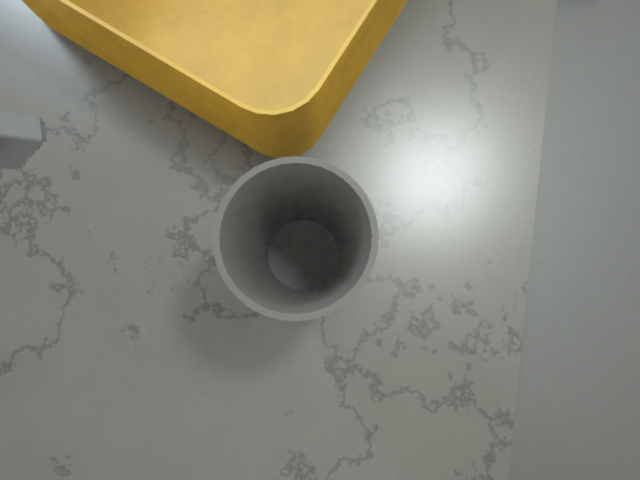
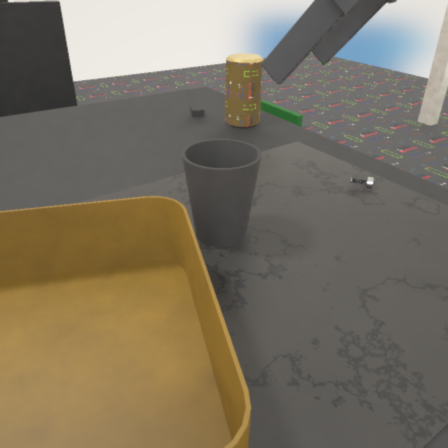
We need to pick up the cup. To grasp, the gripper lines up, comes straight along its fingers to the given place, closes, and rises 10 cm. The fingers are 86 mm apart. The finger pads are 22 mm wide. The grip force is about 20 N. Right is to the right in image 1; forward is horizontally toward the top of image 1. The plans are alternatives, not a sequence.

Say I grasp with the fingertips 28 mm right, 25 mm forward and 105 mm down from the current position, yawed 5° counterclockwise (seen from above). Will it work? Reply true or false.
false

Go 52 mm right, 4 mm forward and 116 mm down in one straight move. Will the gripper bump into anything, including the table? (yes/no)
yes

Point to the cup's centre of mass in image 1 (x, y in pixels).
(300, 248)

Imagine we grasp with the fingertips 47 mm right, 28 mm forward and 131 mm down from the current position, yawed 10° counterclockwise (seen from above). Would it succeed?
Yes.

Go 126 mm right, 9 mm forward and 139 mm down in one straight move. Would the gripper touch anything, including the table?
Yes
